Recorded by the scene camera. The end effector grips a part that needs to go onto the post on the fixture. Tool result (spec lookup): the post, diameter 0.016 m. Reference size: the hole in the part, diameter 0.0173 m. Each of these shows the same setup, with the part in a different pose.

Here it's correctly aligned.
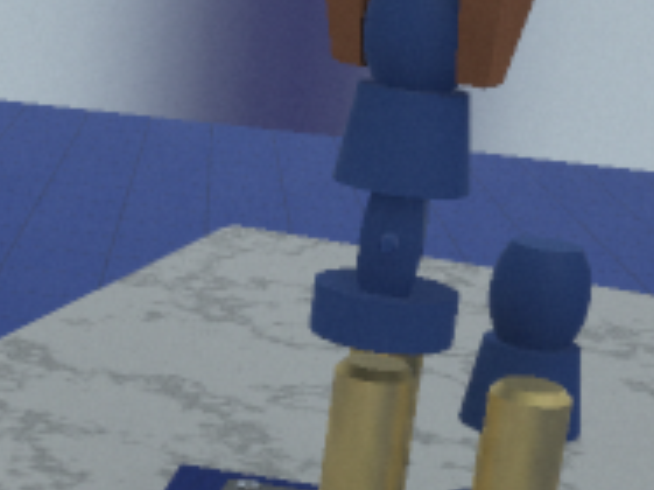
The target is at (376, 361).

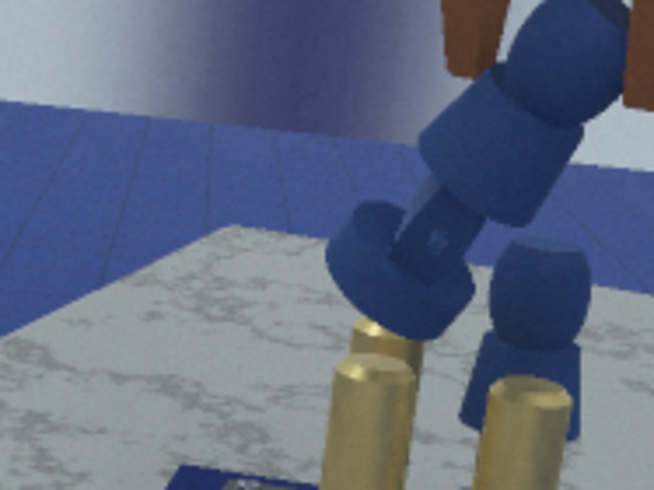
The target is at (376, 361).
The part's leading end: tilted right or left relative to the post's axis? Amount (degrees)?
27.8 degrees left
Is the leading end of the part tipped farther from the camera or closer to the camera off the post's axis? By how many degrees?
18.3 degrees farther
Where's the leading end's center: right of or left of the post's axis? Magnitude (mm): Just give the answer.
0 mm
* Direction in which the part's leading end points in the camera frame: [-0.53, 0.67, 0.53]

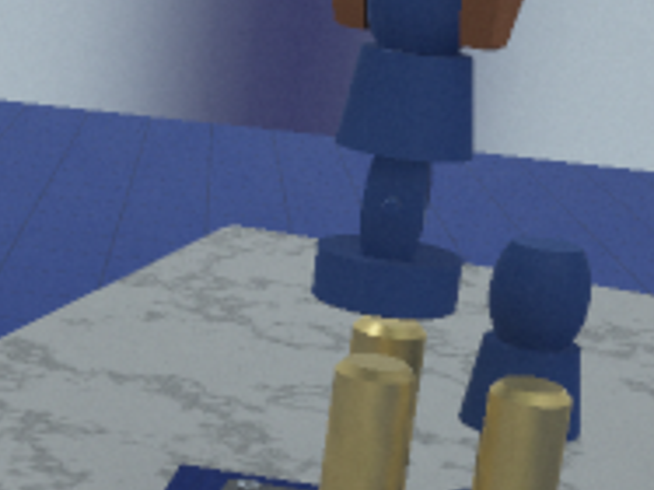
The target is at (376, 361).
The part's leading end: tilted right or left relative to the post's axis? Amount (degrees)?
0.0 degrees
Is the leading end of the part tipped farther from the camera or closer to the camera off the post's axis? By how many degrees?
0.0 degrees
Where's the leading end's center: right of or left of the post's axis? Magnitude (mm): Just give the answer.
0 mm
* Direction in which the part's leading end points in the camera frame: [-0.11, 0.96, 0.27]

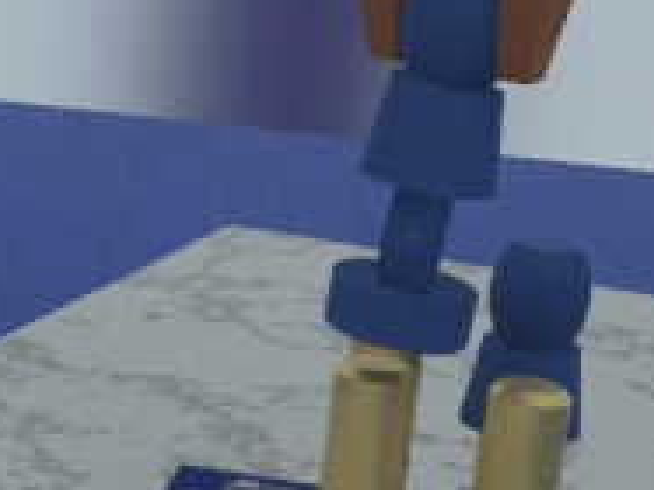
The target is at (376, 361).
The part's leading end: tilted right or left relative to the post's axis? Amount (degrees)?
4.0 degrees left
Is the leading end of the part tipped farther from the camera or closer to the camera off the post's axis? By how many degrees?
2.2 degrees farther
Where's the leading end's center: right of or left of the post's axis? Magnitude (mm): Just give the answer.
3 mm right
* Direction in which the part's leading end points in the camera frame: [-0.18, 0.93, 0.31]

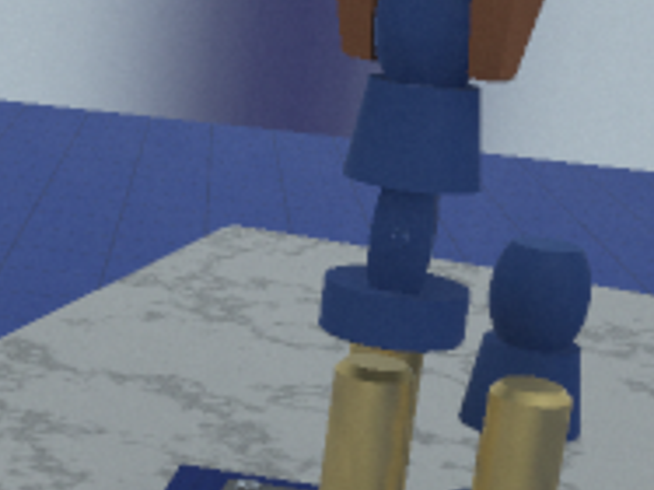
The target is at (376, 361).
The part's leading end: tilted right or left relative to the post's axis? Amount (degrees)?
0.0 degrees
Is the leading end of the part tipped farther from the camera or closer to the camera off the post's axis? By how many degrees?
0.0 degrees
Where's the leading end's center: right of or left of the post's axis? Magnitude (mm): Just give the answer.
2 mm right
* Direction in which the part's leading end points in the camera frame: [-0.11, 0.96, 0.27]

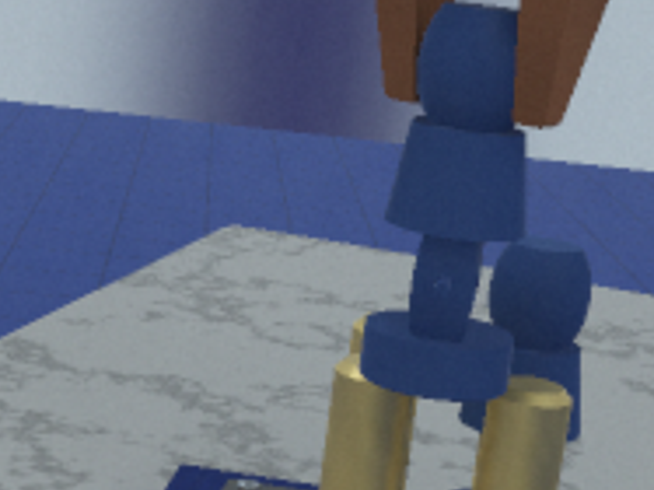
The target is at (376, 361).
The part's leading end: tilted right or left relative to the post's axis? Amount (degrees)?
0.0 degrees
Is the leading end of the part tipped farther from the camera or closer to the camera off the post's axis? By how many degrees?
0.0 degrees
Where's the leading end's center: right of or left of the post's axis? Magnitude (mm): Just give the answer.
11 mm right
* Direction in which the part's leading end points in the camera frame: [-0.11, 0.96, 0.27]

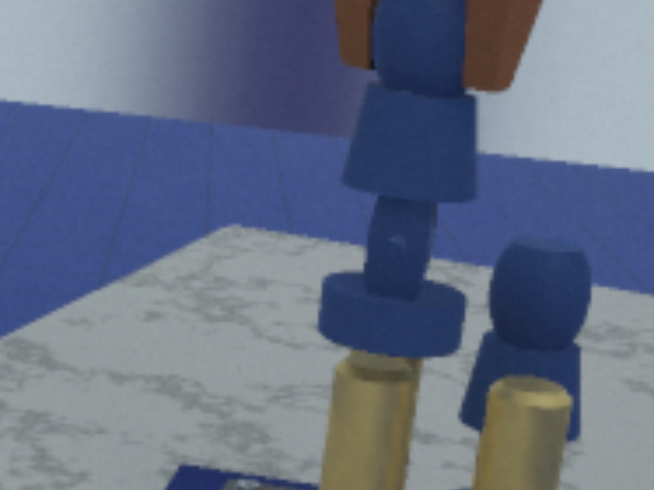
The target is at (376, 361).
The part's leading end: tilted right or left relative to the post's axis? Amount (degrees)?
0.0 degrees
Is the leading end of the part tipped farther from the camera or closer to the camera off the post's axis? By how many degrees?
0.0 degrees
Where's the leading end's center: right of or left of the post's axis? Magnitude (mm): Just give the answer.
2 mm right
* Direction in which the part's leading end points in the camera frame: [-0.11, 0.96, 0.27]

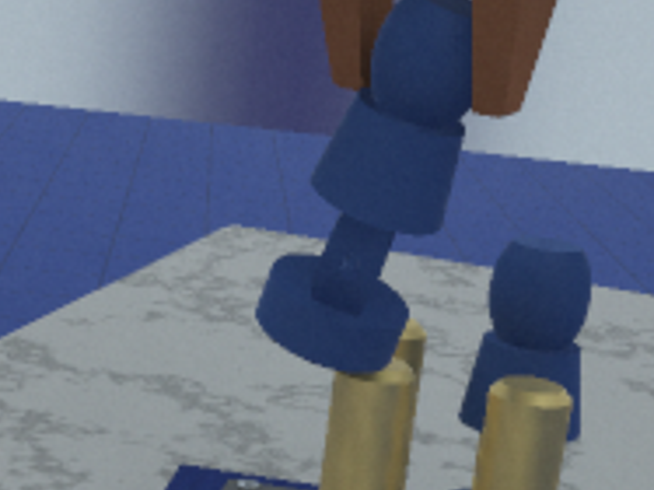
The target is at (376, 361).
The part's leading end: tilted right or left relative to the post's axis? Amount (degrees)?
13.2 degrees left
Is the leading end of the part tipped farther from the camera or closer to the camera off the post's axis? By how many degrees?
11.2 degrees farther
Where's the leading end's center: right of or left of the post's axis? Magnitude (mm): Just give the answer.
11 mm left
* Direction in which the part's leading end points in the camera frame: [-0.32, 0.83, 0.45]
